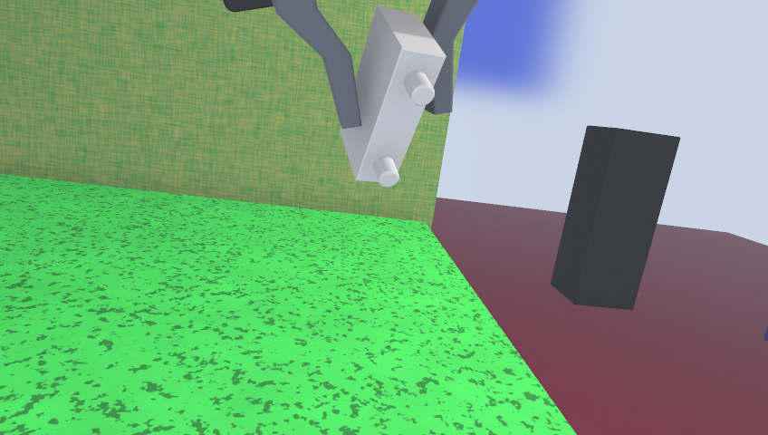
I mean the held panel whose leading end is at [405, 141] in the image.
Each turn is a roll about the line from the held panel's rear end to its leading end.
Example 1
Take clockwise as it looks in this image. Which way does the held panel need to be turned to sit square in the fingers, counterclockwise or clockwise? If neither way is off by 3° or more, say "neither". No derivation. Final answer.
counterclockwise

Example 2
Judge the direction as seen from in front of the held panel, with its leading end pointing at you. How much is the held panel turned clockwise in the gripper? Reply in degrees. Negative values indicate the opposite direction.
+21

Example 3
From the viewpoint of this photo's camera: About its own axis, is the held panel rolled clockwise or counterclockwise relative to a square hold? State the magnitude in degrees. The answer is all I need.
clockwise, 21°
